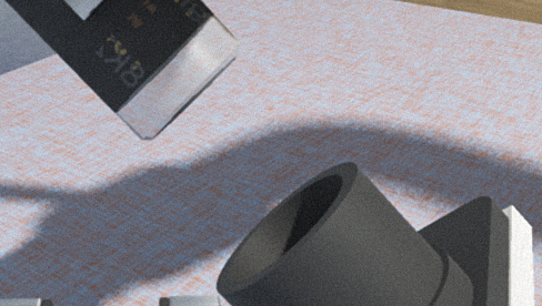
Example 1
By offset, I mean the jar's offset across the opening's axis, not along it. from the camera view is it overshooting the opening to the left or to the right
to the right
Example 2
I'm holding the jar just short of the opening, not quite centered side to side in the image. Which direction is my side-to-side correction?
Leftward.
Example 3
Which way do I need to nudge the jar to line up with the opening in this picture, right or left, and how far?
Left, 7.2 mm
